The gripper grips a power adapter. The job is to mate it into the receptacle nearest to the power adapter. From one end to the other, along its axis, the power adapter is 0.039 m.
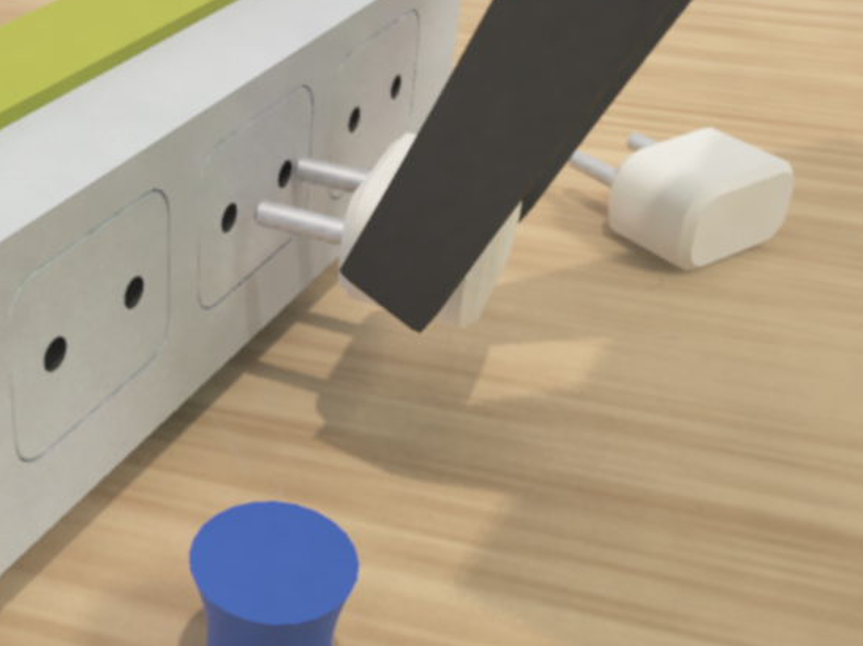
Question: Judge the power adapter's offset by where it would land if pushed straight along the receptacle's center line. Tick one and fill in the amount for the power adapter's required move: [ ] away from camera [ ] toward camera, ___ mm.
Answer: Toward camera, 4 mm

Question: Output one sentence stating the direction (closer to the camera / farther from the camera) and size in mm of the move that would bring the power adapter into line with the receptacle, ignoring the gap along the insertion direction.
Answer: Move it 4 mm closer to the camera.

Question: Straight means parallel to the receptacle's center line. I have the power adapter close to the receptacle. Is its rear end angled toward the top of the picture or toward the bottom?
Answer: Top

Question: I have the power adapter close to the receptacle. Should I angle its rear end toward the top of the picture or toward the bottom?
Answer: Bottom

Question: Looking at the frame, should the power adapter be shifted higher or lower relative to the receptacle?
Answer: Lower

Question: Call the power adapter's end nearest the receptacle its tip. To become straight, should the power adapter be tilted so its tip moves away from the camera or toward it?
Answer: It should be tilted so its tip moves away from the camera.

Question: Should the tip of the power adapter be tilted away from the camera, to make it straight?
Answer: Yes

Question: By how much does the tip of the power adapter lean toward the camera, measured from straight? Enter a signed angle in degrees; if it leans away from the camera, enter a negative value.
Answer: 7.7°
